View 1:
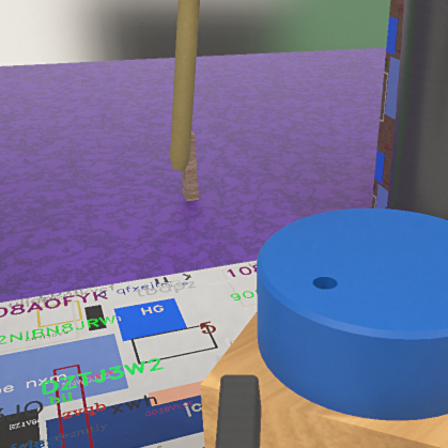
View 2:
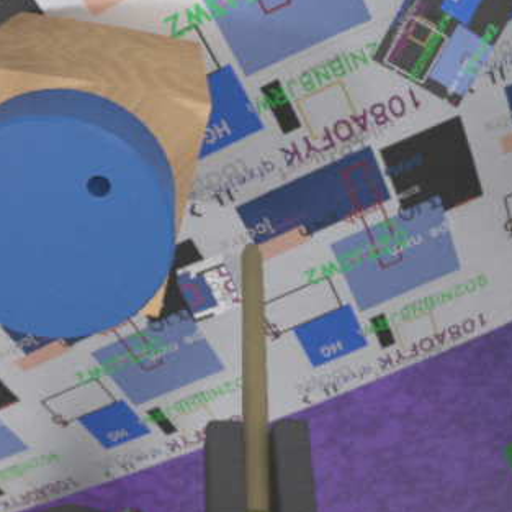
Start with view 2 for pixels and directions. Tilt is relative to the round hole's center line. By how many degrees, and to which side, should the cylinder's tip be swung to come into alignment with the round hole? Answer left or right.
3 degrees, left
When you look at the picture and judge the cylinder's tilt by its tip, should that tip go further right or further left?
The tip should go further left.
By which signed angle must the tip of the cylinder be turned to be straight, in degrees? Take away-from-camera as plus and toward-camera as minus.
+15°
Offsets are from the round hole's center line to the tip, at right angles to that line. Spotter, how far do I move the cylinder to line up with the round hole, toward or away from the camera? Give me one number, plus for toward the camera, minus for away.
+2.5 mm
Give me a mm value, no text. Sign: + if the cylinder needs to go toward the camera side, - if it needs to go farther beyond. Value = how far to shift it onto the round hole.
2.5
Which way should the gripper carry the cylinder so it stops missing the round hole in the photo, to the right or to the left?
It should carry it to the left.
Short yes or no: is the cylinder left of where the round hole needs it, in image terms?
No
